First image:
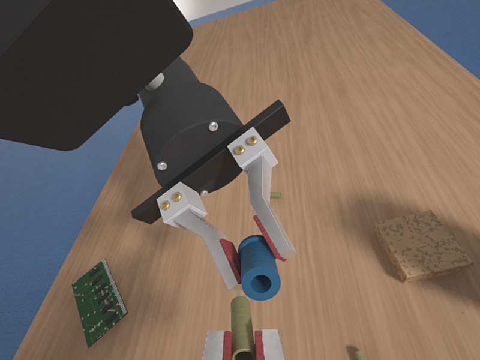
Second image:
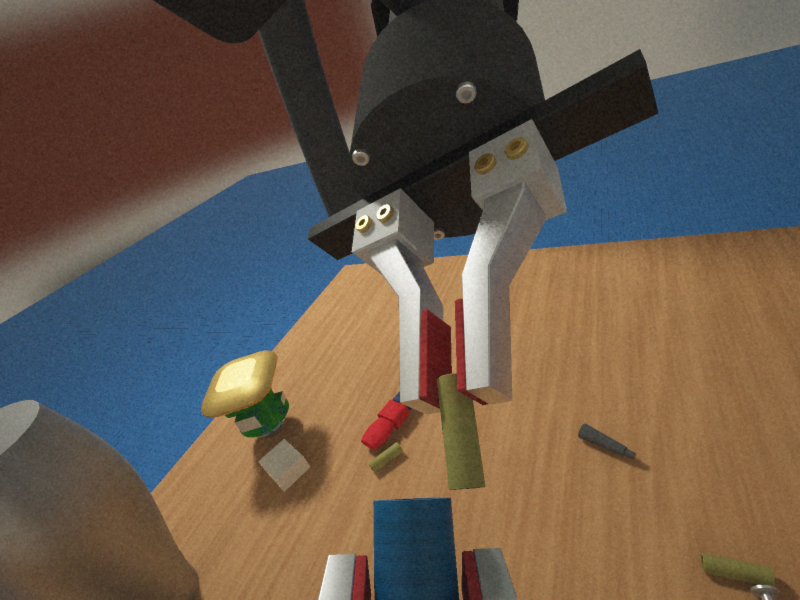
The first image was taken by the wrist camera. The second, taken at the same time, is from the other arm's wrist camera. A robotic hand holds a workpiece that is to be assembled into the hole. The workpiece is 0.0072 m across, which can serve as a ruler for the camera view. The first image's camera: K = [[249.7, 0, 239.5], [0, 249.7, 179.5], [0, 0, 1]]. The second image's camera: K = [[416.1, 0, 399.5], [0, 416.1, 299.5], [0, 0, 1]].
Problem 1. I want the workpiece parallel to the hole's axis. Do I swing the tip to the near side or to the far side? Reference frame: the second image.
far side
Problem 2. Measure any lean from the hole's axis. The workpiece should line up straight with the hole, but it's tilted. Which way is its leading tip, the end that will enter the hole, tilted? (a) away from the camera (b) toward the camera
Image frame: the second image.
b
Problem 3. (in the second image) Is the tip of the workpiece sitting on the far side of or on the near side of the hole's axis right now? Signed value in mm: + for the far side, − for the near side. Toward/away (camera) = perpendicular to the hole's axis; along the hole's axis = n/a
+2
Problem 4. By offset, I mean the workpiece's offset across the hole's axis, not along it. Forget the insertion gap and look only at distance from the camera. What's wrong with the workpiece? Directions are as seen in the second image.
Too far from the camera.
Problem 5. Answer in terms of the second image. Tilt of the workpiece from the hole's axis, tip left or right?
right
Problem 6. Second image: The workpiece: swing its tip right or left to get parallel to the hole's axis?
left
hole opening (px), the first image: [261, 284]
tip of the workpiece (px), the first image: [240, 304]
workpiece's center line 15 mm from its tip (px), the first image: [242, 337]
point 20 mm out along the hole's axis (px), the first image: [267, 326]
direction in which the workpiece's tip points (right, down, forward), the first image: [-0.05, -0.24, 0.97]
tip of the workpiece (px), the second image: [467, 488]
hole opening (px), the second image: [412, 499]
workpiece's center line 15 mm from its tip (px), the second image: [457, 411]
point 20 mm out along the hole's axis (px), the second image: [407, 394]
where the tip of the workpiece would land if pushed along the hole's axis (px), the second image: [467, 496]
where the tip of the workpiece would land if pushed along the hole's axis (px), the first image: [240, 301]
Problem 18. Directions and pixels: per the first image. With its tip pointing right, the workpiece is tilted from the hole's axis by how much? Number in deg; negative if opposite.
-2
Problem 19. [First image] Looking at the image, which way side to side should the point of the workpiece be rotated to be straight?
Right
